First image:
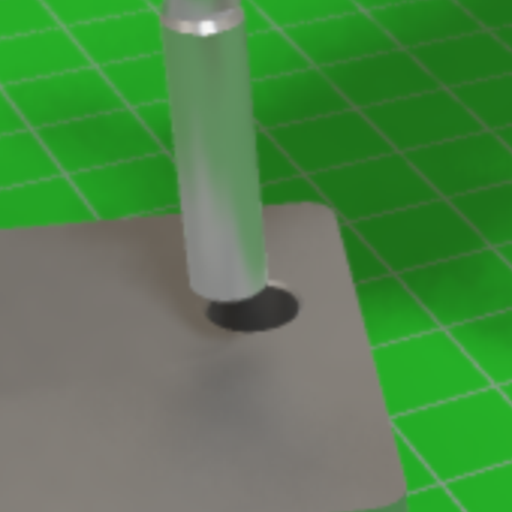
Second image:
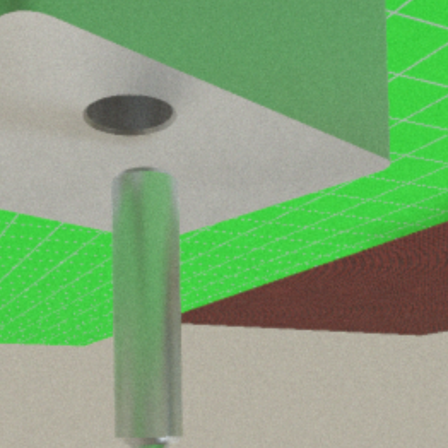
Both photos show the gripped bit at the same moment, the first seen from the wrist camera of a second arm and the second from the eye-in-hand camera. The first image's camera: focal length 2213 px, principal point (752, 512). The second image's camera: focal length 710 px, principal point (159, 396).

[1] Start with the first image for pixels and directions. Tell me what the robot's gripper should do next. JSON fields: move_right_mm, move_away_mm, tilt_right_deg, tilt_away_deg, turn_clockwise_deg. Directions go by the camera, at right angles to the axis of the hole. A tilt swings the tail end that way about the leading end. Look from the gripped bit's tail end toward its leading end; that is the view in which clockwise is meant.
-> {"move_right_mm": 2.7, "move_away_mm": 5.0, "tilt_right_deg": 0, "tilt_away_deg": 0, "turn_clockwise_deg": 0}
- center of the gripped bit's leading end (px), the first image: (229, 286)
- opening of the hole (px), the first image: (253, 305)
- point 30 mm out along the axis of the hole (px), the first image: (233, 94)
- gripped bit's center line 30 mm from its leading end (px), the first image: (207, 67)
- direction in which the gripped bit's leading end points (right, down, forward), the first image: [-0.06, 0.78, 0.62]
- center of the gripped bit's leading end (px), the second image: (144, 176)
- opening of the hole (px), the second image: (129, 116)
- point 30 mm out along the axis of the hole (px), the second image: (133, 340)
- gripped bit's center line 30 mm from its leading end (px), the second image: (148, 389)
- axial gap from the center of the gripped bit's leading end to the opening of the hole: 6.2 mm
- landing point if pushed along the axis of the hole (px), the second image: (144, 132)
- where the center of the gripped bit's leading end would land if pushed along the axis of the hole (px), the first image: (233, 328)
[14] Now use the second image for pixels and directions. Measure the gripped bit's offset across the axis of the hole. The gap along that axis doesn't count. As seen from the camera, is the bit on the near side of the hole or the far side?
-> far
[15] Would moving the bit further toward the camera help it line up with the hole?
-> Yes
